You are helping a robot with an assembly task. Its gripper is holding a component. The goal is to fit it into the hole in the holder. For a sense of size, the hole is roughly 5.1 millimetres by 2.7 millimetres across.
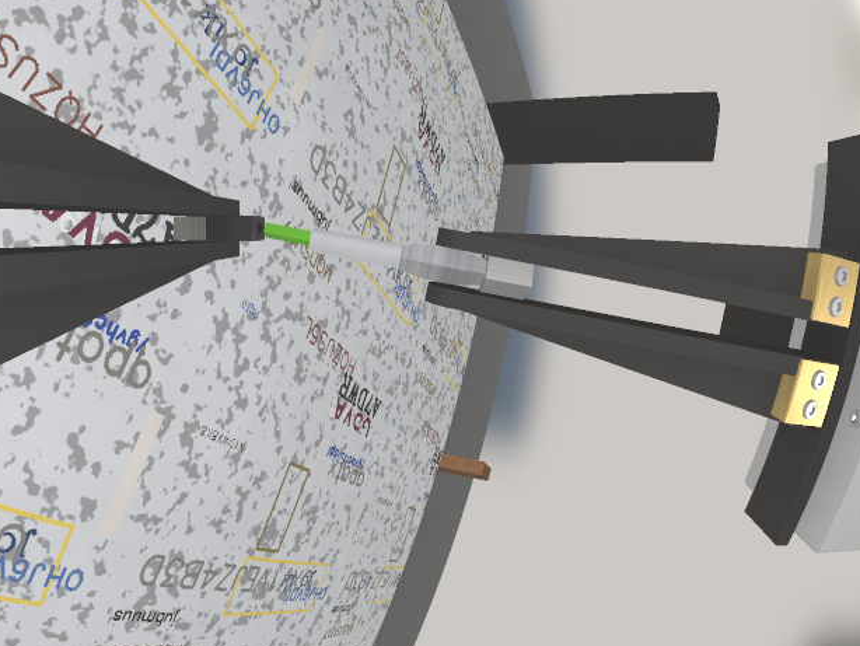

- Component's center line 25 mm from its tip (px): [359, 248]
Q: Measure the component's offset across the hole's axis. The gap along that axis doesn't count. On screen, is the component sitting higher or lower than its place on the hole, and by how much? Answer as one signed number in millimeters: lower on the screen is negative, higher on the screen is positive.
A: -0.6 mm
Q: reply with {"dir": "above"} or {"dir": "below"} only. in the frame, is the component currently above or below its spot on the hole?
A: {"dir": "below"}
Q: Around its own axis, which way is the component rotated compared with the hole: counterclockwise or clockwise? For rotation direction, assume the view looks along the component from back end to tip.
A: Clockwise
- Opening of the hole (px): [259, 228]
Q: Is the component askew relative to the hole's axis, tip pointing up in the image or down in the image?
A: Up
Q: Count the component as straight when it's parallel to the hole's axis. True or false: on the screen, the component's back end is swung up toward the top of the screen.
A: False
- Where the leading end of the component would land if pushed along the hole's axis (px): [257, 230]
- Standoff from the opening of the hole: 2.3 mm
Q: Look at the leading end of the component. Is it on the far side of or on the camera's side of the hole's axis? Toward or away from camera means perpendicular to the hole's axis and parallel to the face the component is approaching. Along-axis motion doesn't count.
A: Camera's side
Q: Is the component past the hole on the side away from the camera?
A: No
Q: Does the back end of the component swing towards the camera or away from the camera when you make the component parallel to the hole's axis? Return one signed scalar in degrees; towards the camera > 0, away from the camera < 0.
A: +1
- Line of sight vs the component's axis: 72 degrees
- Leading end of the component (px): [266, 230]
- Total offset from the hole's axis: 1.8 mm
